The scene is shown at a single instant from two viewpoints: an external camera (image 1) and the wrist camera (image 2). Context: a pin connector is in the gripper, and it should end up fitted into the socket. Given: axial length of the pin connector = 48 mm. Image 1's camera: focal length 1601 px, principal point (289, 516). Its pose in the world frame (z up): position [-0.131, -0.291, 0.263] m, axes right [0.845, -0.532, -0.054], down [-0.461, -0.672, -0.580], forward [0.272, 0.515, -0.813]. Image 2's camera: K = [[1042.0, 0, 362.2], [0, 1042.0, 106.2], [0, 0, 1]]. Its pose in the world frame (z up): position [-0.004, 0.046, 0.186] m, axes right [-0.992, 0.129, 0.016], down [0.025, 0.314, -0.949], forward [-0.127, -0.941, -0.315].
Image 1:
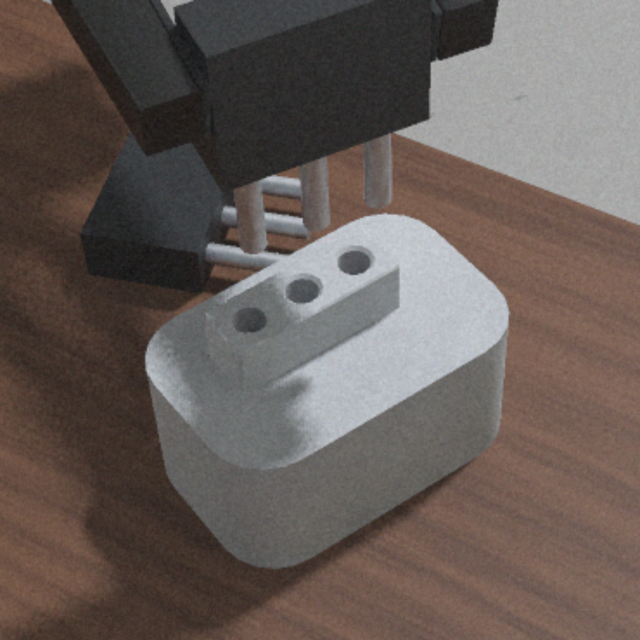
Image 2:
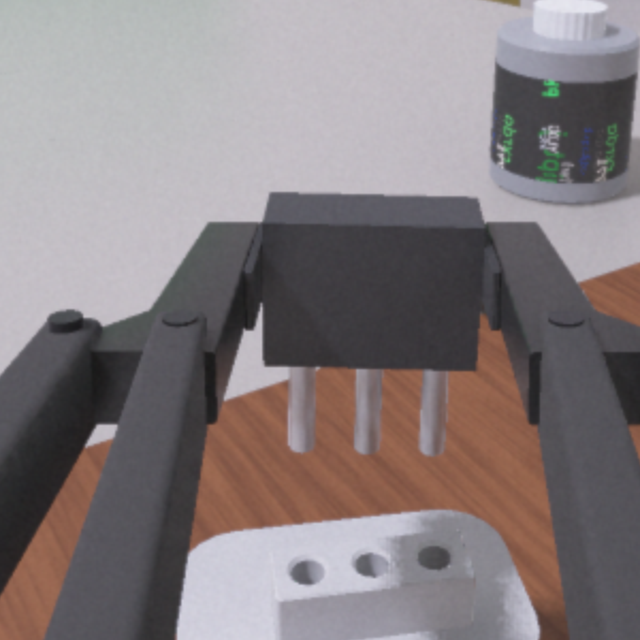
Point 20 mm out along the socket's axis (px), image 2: (374, 472)
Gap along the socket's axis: 21 mm
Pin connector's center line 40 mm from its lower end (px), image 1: (305, 34)
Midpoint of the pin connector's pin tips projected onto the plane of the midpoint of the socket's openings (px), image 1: (320, 305)
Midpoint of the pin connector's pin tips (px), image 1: (316, 221)
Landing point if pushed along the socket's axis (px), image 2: (365, 540)
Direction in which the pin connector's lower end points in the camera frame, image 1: [0.06, 0.57, 0.82]
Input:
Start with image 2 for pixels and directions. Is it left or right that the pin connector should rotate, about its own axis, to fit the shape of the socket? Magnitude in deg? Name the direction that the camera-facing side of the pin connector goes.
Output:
Right, 11°
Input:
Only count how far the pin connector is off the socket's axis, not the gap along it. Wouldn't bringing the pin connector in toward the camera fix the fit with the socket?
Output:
Yes
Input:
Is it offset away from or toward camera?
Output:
Away
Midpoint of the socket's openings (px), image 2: (371, 562)
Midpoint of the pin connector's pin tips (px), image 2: (367, 446)
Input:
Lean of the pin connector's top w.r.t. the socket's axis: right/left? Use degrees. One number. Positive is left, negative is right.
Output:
0
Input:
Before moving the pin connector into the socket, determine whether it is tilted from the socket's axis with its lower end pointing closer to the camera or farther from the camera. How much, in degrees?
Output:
Closer, 1°
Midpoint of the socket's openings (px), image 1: (302, 288)
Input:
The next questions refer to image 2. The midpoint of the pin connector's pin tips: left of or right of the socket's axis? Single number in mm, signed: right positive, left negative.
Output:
-1
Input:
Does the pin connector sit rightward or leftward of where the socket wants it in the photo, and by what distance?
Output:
Leftward, 1 mm
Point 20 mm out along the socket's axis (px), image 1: (296, 209)
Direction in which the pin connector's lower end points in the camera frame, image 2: [-0.02, 0.95, 0.30]
